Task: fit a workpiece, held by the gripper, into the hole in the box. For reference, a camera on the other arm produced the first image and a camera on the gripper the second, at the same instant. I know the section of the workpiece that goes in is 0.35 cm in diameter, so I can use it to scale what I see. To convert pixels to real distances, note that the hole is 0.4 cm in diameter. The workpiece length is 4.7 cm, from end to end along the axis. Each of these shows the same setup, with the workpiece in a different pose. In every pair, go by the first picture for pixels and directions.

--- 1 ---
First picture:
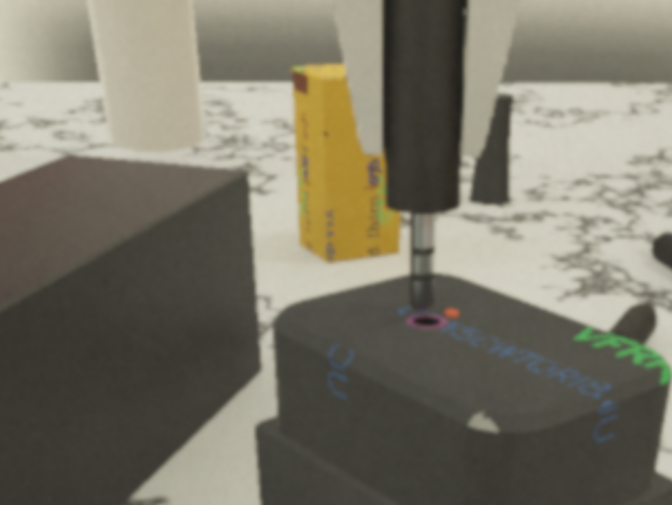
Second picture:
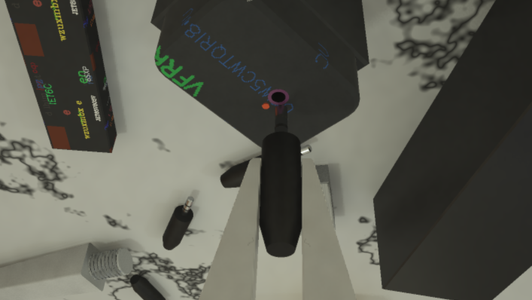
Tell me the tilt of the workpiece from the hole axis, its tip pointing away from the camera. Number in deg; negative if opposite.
-1

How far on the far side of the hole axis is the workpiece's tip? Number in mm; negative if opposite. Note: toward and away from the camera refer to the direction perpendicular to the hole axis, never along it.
+3.2

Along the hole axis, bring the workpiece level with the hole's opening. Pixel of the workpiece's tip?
[421, 314]

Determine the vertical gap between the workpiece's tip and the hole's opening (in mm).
1.0 mm

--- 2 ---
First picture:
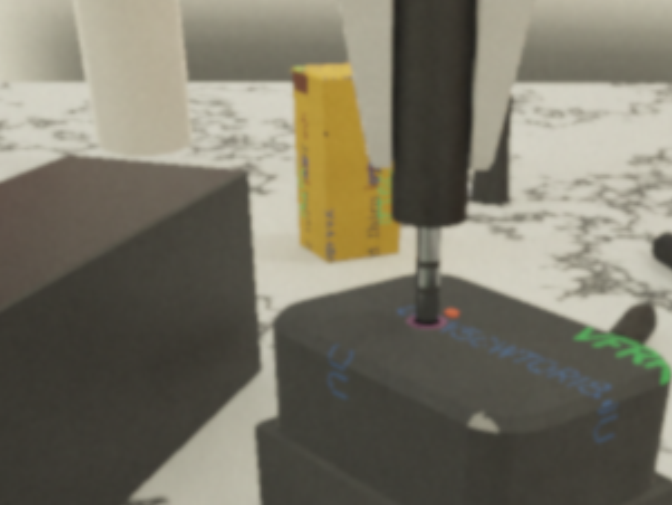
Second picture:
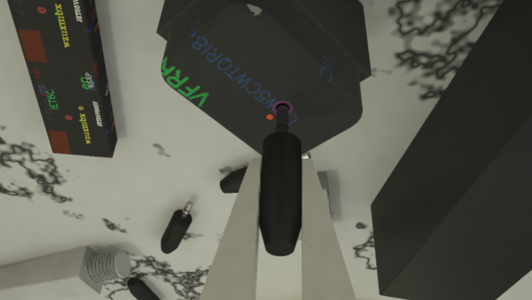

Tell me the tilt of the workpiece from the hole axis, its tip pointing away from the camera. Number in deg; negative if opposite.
0

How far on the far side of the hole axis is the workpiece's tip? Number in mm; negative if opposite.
+0.1

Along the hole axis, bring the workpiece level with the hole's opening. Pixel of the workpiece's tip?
[426, 321]

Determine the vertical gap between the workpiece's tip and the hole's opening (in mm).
0.2 mm

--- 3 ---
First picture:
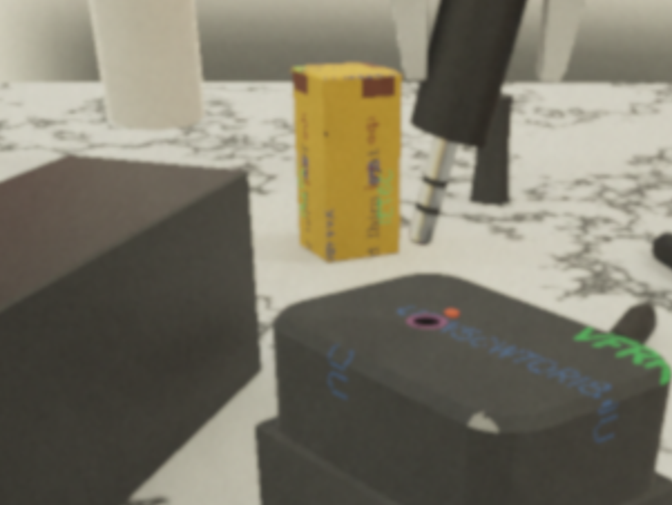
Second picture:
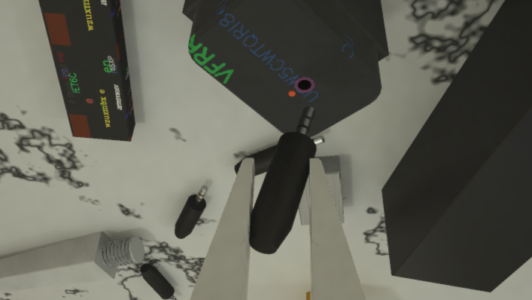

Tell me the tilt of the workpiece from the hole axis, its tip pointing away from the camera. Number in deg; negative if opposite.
-1

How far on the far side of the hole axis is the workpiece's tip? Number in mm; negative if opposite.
-0.6

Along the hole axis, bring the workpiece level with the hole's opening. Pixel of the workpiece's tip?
[416, 322]

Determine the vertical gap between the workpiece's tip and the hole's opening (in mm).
11.1 mm

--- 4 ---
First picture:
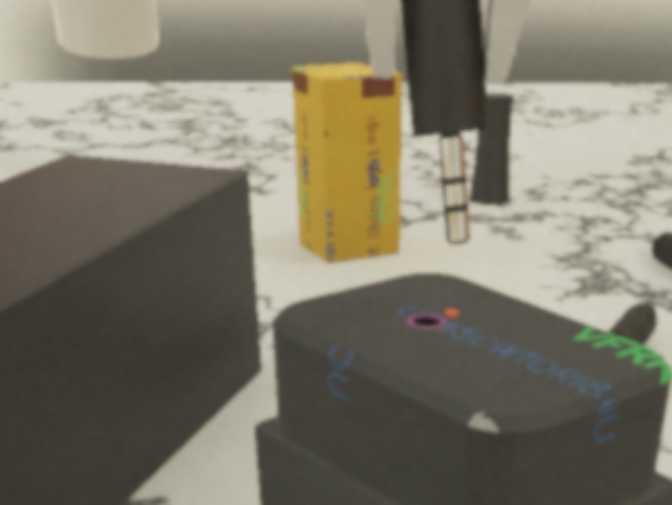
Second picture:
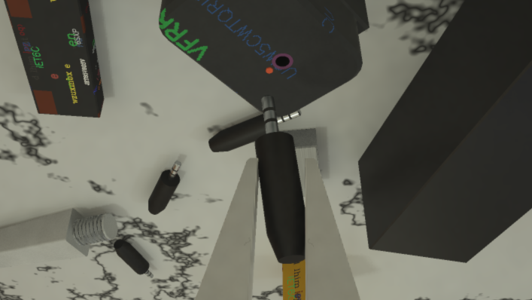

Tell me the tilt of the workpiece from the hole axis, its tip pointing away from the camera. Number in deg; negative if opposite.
-10

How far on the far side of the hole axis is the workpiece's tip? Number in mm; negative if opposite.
+4.4

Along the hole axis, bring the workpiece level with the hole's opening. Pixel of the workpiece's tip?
[455, 312]

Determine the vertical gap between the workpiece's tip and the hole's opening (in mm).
9.7 mm

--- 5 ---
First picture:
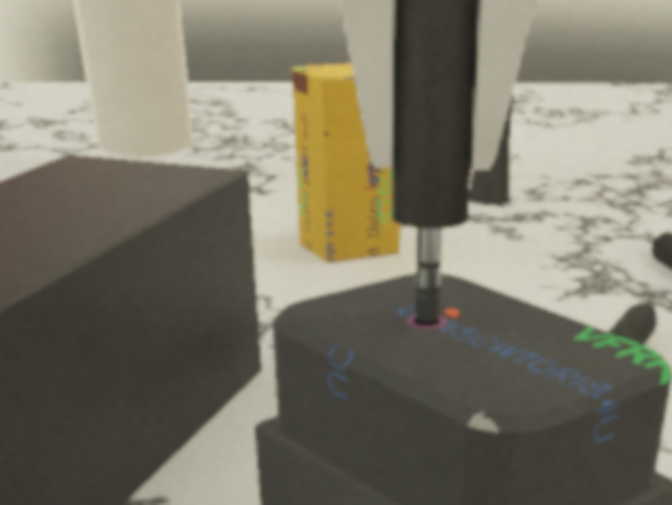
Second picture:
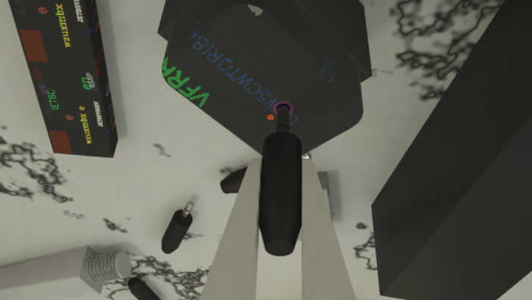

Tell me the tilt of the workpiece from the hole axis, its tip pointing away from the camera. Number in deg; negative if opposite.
0

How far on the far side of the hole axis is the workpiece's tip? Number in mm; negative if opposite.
0.0

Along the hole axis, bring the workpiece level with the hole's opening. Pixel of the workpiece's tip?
[426, 321]

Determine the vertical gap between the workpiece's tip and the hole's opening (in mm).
0.2 mm

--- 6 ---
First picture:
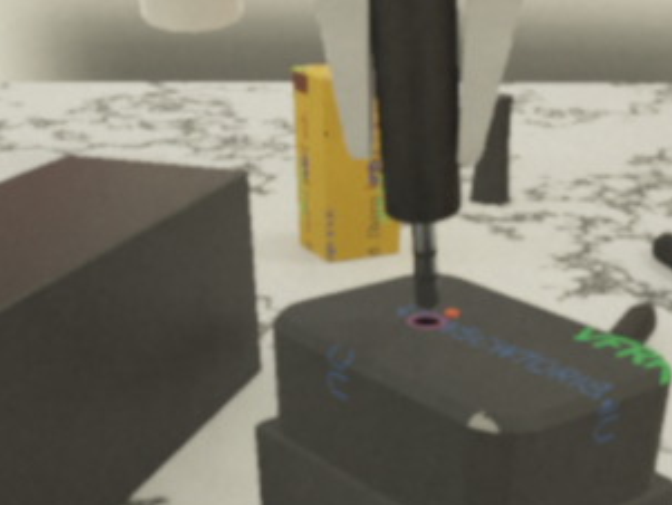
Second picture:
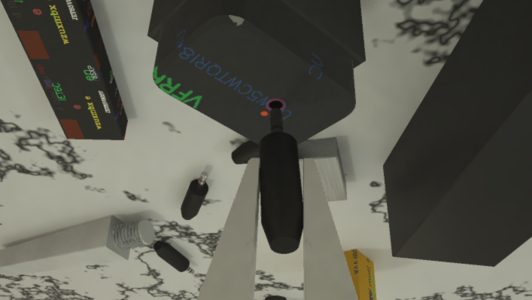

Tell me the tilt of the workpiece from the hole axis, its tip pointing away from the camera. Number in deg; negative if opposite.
+10

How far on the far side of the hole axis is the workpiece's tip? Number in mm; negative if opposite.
+0.1

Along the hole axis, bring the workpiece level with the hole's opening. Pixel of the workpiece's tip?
[426, 321]

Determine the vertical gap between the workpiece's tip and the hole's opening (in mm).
2.3 mm
